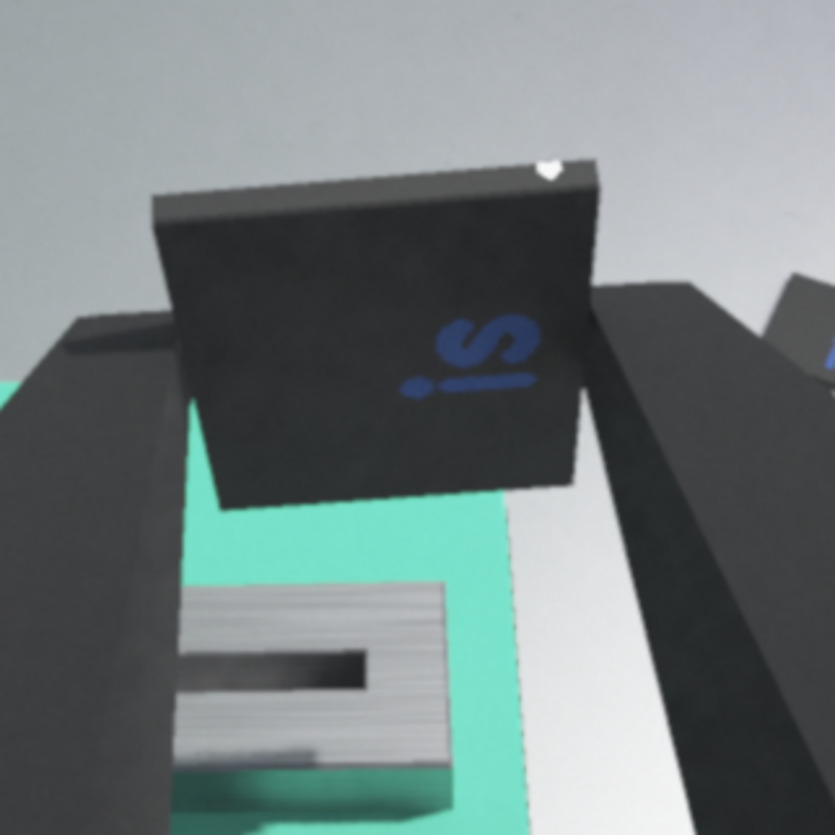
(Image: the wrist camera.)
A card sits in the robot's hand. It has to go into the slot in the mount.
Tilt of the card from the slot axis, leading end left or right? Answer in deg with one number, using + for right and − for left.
1
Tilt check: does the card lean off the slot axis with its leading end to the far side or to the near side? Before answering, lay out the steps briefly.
If it were straight, the card would be seen about 35° from end-on
It's seen about 30° from end-on
Its back end leans 35 - 30 = 5° to the near side, so its leading end points to the far side
Answer: far side
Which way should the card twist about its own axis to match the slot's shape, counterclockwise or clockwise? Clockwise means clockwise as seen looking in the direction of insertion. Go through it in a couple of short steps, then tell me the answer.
Across its leading end, its midline runs from (219, 500) to (571, 474)
Matched to the slot, that would run from (219, 492) to (572, 482)
So it's rolled about 3° counterclockwise
Answer: clockwise
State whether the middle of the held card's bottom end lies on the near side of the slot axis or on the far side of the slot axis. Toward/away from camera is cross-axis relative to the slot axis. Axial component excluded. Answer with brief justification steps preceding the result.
Leading end at (394, 487), slot at (213, 671)
Gap along the axis ≈ 31.6 mm
Pushed straight in, it lands at (404, 710)
Its miss has a component of 63.4 px to the near side
Scale that way ≈ 10.93 px/mm
Offset = 63.4 / 10.93 = 5.8 mm
Answer: near side
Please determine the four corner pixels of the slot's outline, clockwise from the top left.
(65, 655), (364, 651), (365, 688), (61, 692)
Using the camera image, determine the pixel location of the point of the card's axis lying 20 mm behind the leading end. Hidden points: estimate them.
(382, 318)
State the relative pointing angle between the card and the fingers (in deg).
63
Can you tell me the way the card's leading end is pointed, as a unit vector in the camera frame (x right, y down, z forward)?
[0.09, 0.59, 0.80]
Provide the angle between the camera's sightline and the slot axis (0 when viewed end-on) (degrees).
30
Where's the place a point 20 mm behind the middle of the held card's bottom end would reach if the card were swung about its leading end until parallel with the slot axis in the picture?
(386, 294)
